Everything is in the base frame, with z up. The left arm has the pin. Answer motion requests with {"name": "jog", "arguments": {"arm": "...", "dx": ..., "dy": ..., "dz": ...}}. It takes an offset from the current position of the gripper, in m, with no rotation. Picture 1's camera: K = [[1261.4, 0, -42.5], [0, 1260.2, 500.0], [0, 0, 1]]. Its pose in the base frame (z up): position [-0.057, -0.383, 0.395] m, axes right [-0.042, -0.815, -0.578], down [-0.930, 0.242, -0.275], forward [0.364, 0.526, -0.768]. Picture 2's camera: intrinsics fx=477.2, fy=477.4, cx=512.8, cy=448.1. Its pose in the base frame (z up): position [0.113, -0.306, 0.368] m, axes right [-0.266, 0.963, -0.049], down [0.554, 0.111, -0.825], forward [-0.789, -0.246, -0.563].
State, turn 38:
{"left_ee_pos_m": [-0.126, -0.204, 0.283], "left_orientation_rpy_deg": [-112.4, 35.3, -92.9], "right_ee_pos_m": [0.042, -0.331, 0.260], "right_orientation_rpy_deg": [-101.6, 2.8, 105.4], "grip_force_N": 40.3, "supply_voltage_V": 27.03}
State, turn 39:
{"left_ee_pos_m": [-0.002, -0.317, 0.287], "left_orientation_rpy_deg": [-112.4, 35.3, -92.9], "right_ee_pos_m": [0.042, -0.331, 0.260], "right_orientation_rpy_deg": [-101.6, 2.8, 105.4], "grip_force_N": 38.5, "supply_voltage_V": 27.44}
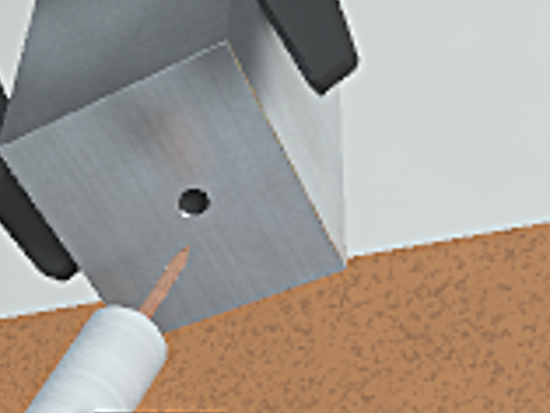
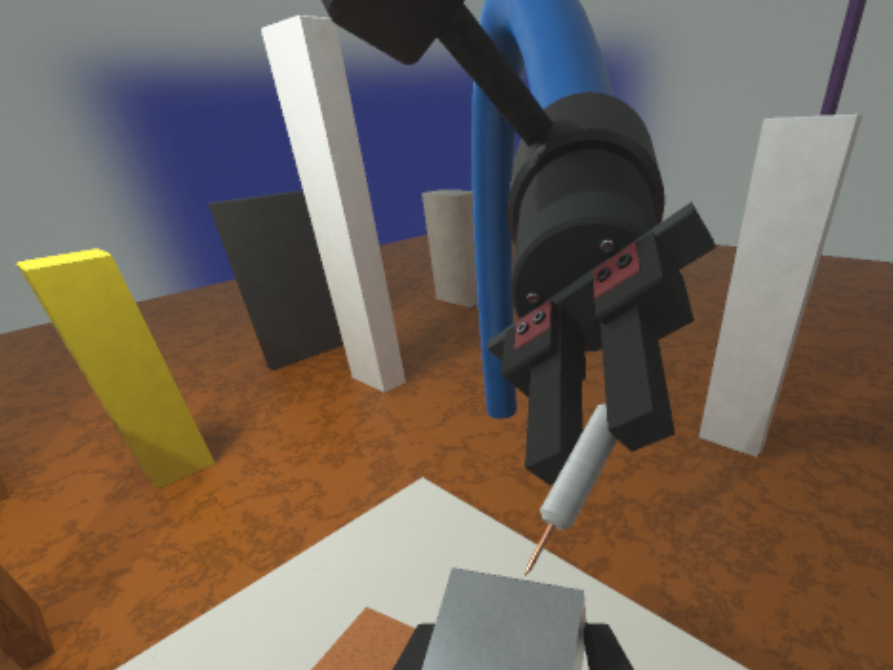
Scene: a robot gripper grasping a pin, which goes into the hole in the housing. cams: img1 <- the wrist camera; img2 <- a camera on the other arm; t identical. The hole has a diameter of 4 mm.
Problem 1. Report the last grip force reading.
38.5 N
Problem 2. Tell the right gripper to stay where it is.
{"name": "jog", "arguments": {"arm": "right", "dx": 0.000, "dy": 0.000, "dz": 0.000}}
